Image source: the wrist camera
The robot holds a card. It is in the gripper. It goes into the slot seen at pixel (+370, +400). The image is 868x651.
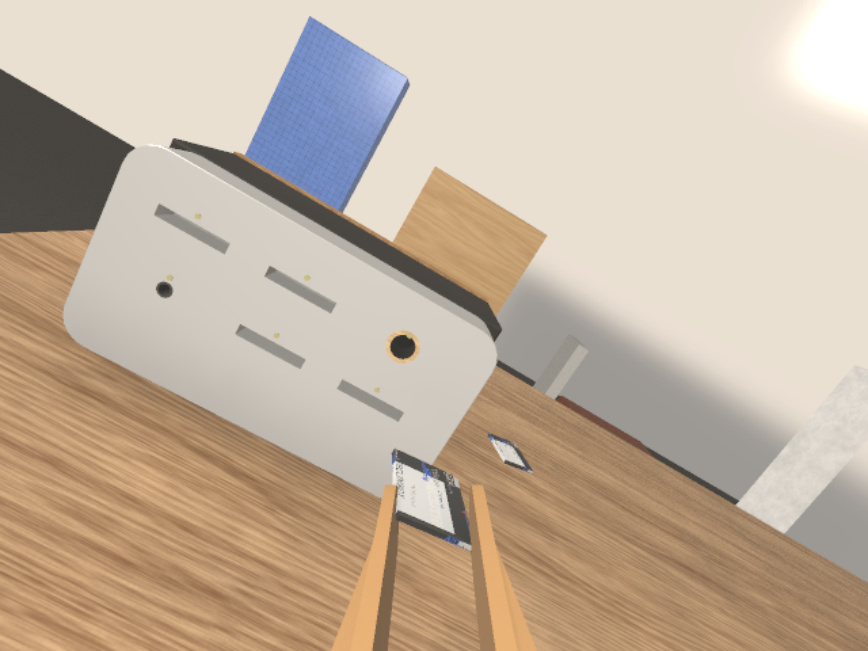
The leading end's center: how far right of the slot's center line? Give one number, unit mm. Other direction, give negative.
22.4

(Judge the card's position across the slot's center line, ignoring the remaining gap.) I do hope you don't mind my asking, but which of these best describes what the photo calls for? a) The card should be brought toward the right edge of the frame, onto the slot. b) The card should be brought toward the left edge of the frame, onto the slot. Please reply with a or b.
b

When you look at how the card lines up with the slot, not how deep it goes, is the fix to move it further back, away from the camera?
No

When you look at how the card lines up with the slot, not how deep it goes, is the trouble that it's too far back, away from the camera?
Yes

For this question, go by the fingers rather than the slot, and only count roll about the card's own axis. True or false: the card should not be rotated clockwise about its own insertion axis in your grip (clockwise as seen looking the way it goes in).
True

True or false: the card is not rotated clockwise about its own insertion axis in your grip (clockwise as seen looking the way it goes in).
False

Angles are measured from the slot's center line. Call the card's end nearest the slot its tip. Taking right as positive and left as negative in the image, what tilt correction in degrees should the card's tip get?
7°

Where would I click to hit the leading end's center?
[424, 464]

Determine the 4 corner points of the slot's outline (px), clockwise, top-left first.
[342, 379], [404, 412], [398, 421], [336, 388]

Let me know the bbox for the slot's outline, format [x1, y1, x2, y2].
[336, 379, 404, 421]

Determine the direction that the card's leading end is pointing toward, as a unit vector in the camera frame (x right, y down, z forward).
[-0.11, -0.29, 0.95]

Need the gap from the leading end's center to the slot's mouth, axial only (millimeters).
25.0 mm

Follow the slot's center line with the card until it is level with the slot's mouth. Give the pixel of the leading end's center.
[426, 430]

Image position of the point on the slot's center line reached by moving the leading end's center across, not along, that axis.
[360, 431]
